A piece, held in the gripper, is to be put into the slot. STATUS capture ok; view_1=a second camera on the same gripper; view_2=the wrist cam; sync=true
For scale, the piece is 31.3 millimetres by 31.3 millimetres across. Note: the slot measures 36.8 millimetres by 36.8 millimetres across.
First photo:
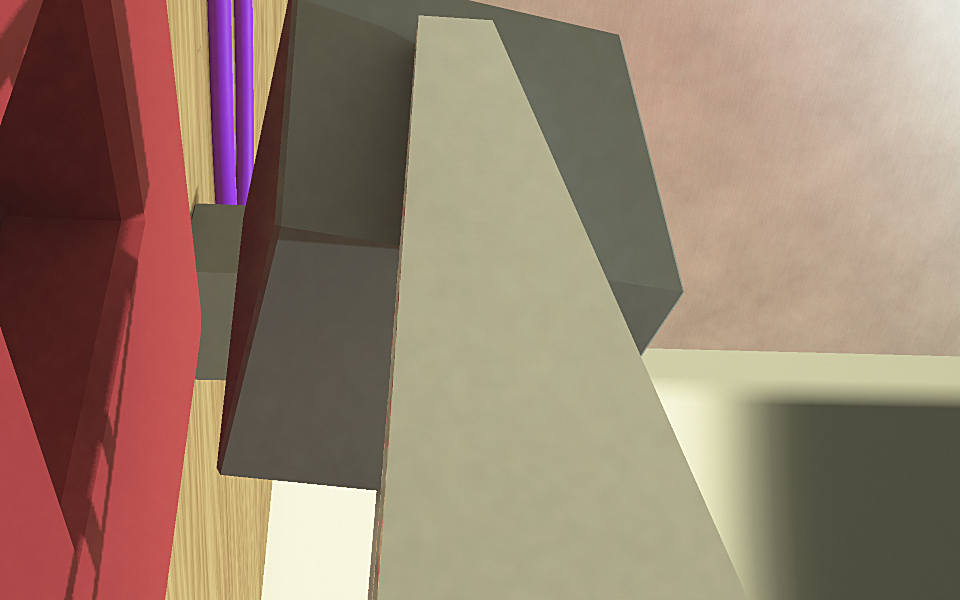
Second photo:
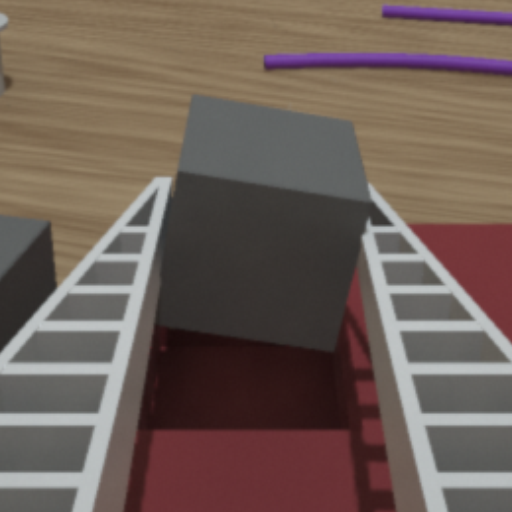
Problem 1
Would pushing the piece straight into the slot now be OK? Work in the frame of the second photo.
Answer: No. Swing the piece's back end 10° to the left, pivoting on its leading end. Then guide it straight in.

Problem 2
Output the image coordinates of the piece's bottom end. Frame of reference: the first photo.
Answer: [255, 220]

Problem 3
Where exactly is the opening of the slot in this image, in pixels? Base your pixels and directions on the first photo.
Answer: [84, 222]

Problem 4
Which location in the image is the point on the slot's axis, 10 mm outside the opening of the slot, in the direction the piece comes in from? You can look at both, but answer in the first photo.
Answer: [208, 227]

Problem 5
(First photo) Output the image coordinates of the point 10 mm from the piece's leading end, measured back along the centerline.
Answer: [370, 239]

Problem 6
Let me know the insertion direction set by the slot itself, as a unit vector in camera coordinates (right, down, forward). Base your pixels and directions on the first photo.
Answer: [-0.99, -0.03, -0.13]

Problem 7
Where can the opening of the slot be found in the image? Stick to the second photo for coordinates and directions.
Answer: [244, 350]

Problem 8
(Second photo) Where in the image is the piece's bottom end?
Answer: [244, 285]

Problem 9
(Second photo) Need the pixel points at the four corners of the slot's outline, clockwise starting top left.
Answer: [158, 293], [333, 293], [350, 421], [134, 421]

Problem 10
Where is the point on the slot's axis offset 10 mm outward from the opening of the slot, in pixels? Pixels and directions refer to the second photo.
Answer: [244, 306]

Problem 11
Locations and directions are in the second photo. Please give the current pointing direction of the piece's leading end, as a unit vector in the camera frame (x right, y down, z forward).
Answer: [-0.18, 0.92, 0.34]

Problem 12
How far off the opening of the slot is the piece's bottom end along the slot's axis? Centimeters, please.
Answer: 1.4 cm

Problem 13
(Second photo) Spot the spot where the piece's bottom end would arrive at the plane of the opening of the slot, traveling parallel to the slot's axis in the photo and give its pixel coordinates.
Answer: [244, 346]

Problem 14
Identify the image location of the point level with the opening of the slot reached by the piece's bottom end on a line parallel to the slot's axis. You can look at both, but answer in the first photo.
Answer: [86, 213]
